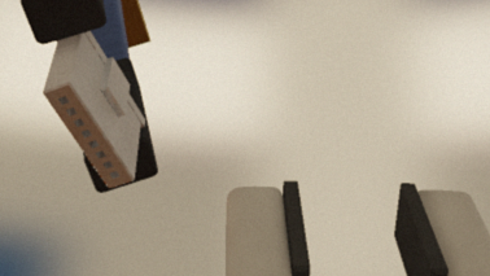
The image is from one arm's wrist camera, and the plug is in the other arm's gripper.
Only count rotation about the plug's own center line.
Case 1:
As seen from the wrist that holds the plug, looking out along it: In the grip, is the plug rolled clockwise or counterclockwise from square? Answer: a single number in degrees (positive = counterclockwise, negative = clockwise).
-10
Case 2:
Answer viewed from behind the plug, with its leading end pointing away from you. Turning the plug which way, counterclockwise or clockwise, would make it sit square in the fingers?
counterclockwise
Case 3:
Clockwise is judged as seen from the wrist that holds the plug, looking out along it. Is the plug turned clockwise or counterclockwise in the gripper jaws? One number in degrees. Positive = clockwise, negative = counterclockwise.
+10
